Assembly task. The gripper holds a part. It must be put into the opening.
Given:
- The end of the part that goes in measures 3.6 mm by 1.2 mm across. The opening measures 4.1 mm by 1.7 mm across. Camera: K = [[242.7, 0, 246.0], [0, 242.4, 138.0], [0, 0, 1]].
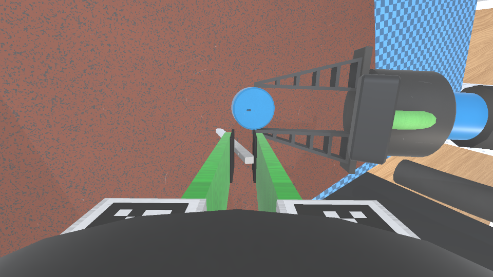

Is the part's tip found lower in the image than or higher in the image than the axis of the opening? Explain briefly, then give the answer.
Tip at [217, 129], opening at [248, 110]
Gap along the axis ≈ 0.4 mm
Pushed straight in, it lands at [217, 129]
Its miss has a component of 18.2 px toward the bottom of the picture
Scale that way ≈ 1.14 px/mm
Offset = 18.2 / 1.14 = 16.0 mm
=> lower
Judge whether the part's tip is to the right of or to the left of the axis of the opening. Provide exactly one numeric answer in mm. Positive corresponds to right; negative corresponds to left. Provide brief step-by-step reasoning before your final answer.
Tip at [217, 129], opening at [248, 110]
Gap along the axis ≈ 0.4 mm
Pushed straight in, it lands at [217, 129]
Its miss has a component of 31.3 px left
Scale that way ≈ 1.15 px/mm
Offset = 31.3 / 1.15 = 27.2 mm
=> -27.2
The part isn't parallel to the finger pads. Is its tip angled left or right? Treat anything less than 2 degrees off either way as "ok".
left
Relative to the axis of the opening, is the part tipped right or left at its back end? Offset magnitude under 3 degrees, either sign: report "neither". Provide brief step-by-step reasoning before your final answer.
Tip at [217, 129]
50 mm back along its center line: [231, 142]
If it were straight, that would be at [220, 142]
The difference has a component of 10.8 px right
At about 1.49 px/mm, that's 10.8 / 1.49 = 7.2 mm
Its back end leans asin(7.2 / 50) = 8° that way, so its tip points left
=> right
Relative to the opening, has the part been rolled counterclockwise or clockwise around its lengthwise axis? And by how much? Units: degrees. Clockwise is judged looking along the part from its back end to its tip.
Unclear from this view: probably between 21 degrees clockwise and 36 degrees counterclockwise. A closer look or another angle would help.
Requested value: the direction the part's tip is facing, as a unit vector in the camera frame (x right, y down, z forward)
[-0.29, -0.21, 0.93]
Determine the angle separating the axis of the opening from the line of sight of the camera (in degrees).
11
